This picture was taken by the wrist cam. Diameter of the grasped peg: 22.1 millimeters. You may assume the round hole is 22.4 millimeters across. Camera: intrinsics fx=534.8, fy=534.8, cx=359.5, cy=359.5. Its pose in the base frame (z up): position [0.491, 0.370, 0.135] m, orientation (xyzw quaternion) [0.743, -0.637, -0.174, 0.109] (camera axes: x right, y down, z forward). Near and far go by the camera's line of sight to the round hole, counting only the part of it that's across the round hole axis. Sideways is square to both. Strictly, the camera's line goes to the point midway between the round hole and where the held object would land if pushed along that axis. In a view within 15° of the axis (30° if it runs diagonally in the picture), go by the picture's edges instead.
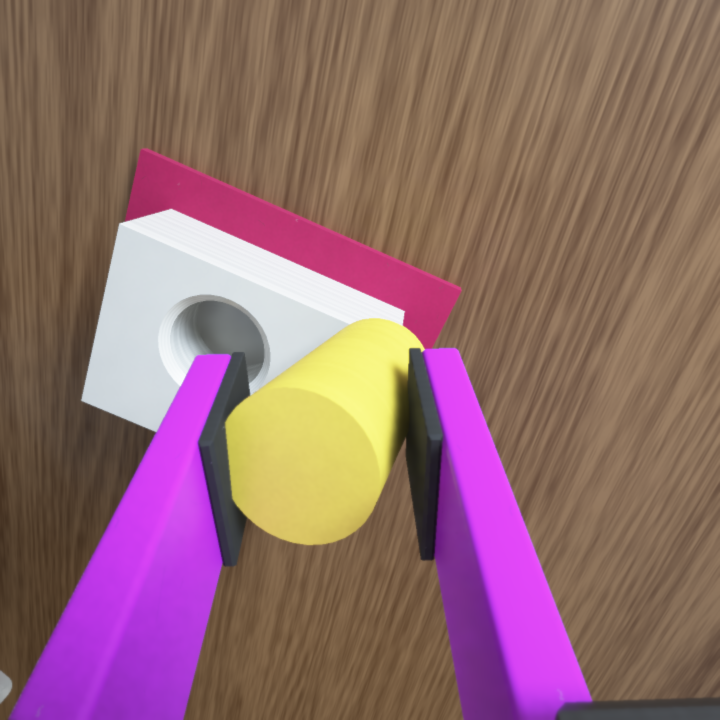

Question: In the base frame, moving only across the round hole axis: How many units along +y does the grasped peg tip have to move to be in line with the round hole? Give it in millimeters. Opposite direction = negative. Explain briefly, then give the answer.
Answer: Move right ≈ -31.8 mm, along [-0.41, -0.91, 0.00]
Move farther from the camera ≈ 19.7 mm, along [-0.91, 0.41, 0.00]
y: -31.8 × -0.91 + 19.7 × 0.41 = 37.0 mm
Answer: 37.0

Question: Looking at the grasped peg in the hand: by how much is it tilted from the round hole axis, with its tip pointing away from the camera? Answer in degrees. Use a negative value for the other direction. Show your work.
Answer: Tip at (376, 370)
30 mm back along its center line: (331, 426)
If it were straight, that would be at (358, 449)
The difference has a component of 3.9 px closer to the camera
At about 5.65 px/mm, that's 3.9 / 5.65 = 0.7 mm
Its rear end leans asin(0.7 / 30) = 1° that way, so its tip points farther from the camera
Answer: 1

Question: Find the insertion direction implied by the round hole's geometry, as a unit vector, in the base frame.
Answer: [0.00, 0.00, -1.00]

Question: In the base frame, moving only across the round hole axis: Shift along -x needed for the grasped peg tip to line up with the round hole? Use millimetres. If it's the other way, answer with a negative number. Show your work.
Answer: Move right ≈ -31.8 mm, along [-0.41, -0.91, 0.00]
Move farther from the camera ≈ 19.7 mm, along [-0.91, 0.41, 0.00]
x: -31.8 × -0.41 + 19.7 × -0.91 = -4.9 mm
Answer: 4.9

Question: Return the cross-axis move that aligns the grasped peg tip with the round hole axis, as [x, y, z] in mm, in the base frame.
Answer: [-5.0, 37.1, 0.0]

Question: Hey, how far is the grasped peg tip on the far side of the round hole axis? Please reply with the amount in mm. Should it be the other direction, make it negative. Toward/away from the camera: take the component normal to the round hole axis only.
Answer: -19.7

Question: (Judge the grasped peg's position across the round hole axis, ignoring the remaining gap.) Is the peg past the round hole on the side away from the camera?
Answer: No

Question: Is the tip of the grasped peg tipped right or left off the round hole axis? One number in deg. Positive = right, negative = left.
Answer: 11

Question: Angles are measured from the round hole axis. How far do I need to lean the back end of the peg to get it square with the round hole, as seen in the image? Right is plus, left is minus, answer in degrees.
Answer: 11°
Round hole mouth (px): (213, 350)
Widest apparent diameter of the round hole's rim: 101 px
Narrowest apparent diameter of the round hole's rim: 85 px
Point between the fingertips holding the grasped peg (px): (330, 406)
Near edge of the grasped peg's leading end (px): (406, 328)
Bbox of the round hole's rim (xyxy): [166, 303, 261, 395]
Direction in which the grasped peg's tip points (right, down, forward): [0.26, -0.26, 0.93]
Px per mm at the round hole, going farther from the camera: 3.9
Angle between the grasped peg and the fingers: 21 degrees
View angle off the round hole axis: 31 degrees
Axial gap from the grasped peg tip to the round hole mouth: 7.0 mm
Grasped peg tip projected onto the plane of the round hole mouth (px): (379, 357)
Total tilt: 11 degrees
